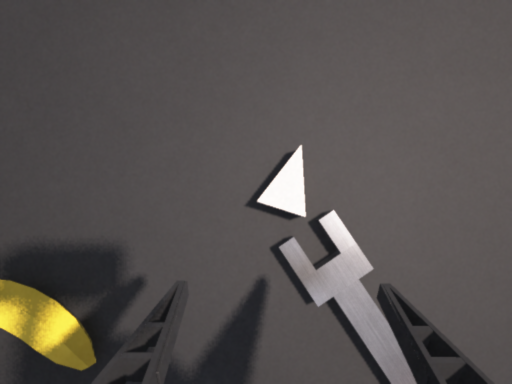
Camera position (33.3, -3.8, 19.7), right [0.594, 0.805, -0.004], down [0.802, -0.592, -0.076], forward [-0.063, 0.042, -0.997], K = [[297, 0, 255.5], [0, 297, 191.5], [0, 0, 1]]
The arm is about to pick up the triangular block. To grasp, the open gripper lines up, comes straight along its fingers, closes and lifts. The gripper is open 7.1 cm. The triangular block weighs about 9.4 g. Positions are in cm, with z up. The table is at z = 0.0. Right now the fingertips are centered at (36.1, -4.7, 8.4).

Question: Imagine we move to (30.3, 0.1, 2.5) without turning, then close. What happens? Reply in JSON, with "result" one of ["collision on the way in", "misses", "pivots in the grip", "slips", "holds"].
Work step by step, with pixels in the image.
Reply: Open fingertips: (220, 133) and (340, 135)
Their height above the table: 2.5 cm
Way in: clear.
Between the pads: nothing. They close 1.5 cm to the side of it.
Answer: {"result": "misses"}
